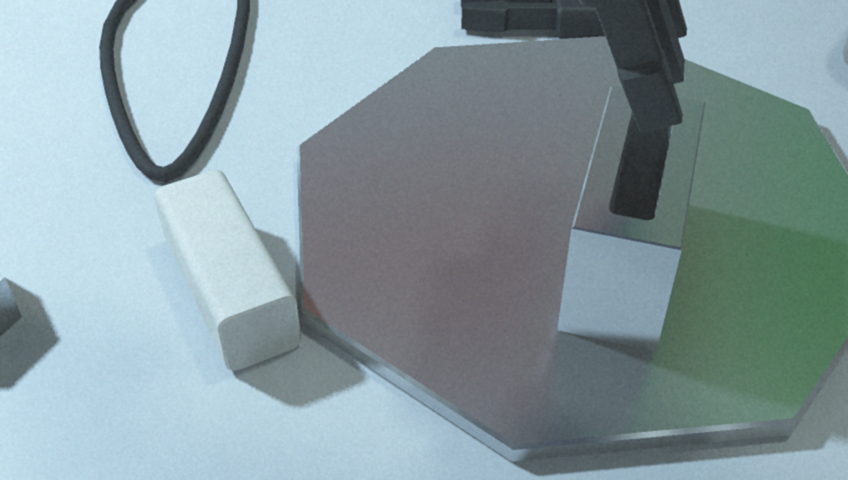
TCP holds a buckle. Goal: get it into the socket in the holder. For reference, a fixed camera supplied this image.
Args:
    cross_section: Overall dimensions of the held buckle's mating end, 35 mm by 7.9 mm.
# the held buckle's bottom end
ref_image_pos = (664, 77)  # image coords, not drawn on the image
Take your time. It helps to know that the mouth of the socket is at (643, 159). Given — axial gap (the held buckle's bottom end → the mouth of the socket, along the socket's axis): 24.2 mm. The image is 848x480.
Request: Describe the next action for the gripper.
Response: Tilt the buckle's back end 24° right, pivoting on its lower end. Turn it 4° clockwise, as seen from its back end. Move the buckle 1 mm left and 4 mm away from the camera. Then slide it straight in.

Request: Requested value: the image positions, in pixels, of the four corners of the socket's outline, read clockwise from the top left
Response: (633, 104), (675, 112), (654, 222), (607, 212)

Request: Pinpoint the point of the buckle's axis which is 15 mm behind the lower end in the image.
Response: (642, 11)

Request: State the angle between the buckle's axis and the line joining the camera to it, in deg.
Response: 57°

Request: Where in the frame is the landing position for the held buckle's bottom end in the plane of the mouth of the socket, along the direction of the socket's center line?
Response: (645, 172)

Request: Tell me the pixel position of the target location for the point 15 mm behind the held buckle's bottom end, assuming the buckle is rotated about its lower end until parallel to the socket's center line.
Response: (677, 8)

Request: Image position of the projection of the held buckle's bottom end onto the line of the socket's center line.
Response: (661, 64)
